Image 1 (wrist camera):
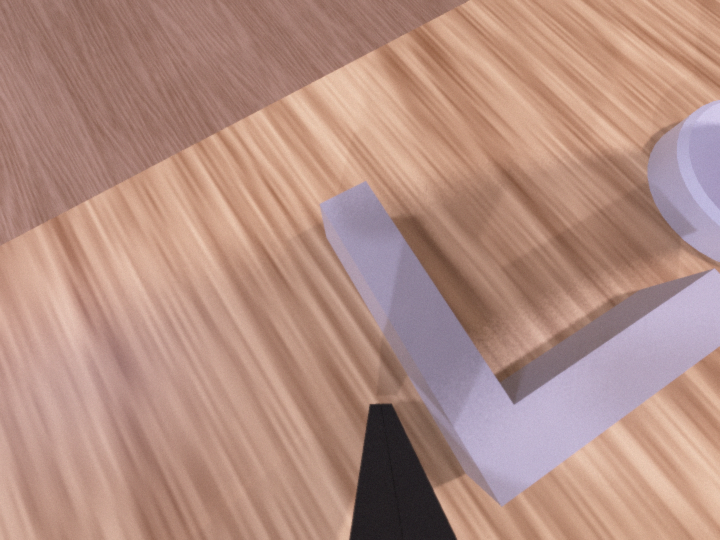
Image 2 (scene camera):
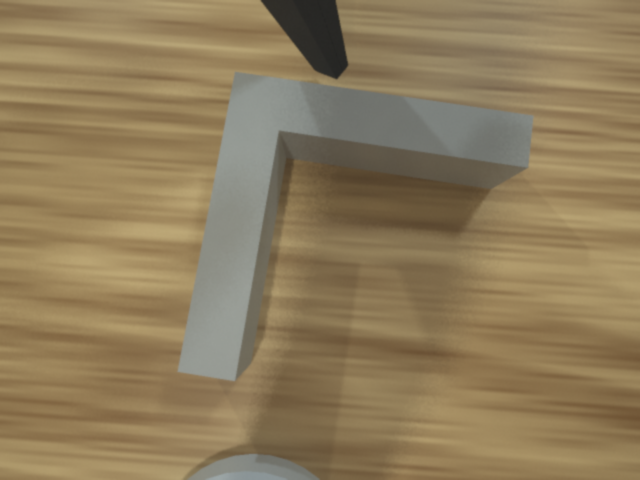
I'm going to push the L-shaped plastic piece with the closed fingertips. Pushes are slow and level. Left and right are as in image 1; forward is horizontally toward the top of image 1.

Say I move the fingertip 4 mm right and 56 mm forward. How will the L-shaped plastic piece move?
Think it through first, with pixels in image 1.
The push goes from (380, 417) to (387, 281).
In image 1, it goes mostly up.
The center of mass is at (500, 342). Projected to the push's height, it's at (493, 343).
The push's line passes left of the center of mass.
Pushing up, left of the center of mass, turns it clockwise.
Answer: It slides, and turns clockwise by about 15° (seen from above).
